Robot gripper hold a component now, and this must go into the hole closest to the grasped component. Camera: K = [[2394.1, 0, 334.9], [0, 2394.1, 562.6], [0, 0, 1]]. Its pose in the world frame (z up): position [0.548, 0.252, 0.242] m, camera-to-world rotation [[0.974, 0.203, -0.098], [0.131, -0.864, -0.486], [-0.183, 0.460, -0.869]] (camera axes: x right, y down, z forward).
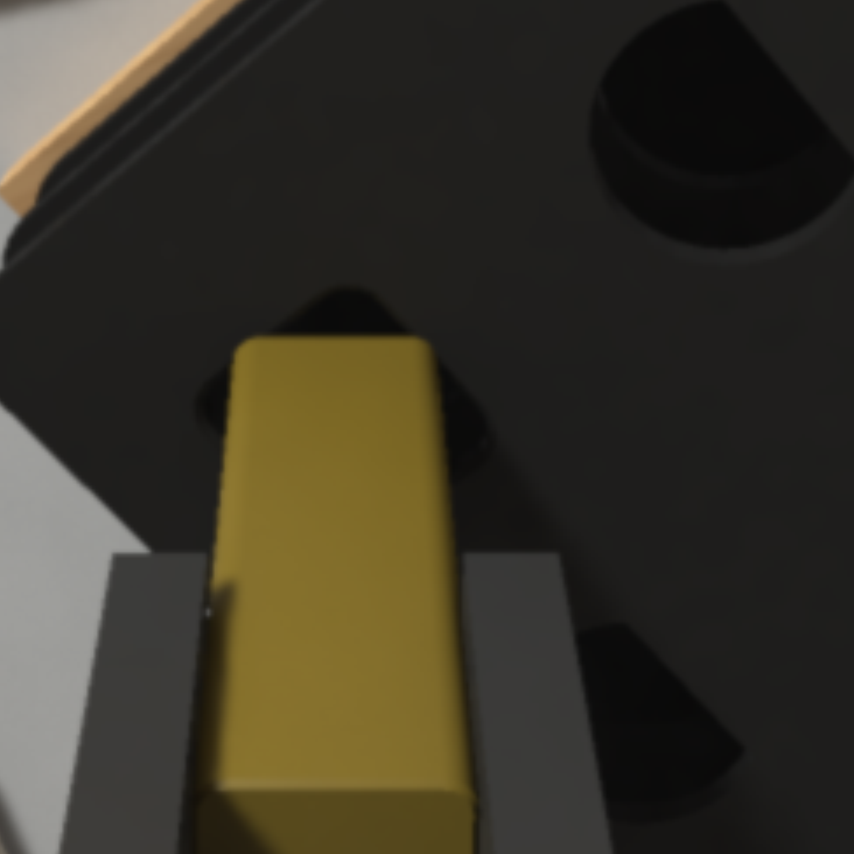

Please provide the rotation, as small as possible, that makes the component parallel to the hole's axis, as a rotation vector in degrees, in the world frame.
[5, -7, -1]
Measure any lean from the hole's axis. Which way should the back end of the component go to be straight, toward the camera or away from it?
Away from the camera, by 5.6°.
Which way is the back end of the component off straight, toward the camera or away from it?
Toward the camera, by 5.6°.
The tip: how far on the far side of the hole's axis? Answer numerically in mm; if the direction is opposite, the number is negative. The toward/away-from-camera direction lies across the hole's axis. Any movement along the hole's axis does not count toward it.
-0.3
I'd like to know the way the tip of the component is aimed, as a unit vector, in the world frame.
[-0.18, -0.03, -0.98]
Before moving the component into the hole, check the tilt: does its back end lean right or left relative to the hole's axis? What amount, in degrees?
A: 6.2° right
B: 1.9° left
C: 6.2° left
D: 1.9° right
A
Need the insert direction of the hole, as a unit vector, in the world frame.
[-0.06, 0.05, -1.00]
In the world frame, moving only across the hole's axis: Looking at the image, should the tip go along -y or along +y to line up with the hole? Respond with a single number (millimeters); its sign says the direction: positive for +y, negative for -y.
-0.3
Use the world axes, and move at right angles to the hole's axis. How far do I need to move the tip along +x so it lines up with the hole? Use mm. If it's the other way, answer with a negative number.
0.7
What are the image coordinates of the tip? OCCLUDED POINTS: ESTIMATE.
[335, 428]
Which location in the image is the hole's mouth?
[344, 423]
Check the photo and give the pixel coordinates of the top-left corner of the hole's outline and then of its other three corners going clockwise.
[186, 407], [352, 277], [504, 440], [336, 560]
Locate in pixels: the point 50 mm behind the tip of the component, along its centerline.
[335, 704]
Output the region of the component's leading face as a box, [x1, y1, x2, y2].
[238, 340, 432, 513]
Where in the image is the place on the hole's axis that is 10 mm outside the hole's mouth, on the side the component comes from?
[330, 475]
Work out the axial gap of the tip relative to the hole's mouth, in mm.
1.8 mm
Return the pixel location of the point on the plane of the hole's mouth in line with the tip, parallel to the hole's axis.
[337, 419]
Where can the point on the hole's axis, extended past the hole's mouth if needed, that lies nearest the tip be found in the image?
[341, 432]
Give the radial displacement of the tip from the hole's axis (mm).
0.7 mm
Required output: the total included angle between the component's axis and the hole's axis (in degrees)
8.4°
